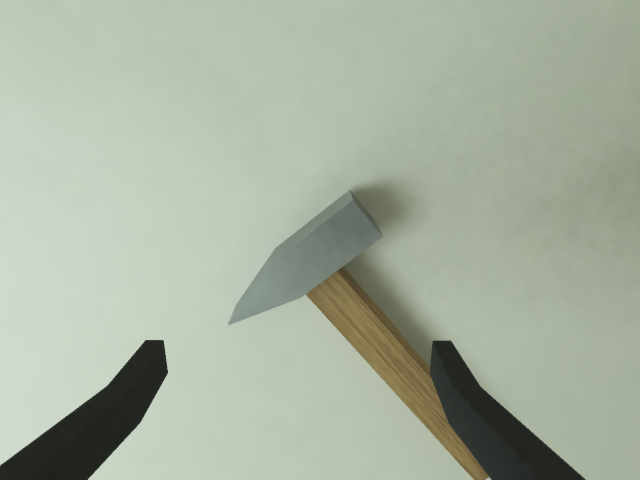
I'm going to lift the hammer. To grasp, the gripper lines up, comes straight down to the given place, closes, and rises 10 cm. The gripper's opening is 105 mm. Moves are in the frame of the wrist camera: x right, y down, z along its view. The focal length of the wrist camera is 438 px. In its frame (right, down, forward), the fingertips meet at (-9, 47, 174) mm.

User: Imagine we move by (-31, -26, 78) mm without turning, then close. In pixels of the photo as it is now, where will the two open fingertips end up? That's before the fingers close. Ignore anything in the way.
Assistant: (159, 275) and (342, 275)

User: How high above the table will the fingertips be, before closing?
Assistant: 9 mm

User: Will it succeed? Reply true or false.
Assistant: false

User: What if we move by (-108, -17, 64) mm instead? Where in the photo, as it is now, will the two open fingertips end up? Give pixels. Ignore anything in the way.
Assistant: (7, 295) and (200, 295)

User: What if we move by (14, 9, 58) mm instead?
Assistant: (231, 345) and (430, 345)

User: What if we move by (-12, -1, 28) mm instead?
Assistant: (160, 339) and (388, 339)

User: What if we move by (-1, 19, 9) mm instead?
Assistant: (170, 396) and (423, 397)

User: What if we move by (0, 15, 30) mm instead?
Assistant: (188, 371) and (413, 372)

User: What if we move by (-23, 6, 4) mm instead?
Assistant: (112, 367) and (370, 368)

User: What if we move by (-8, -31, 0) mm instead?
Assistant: (145, 278) and (410, 278)

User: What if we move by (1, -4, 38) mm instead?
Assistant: (195, 327) and (412, 328)
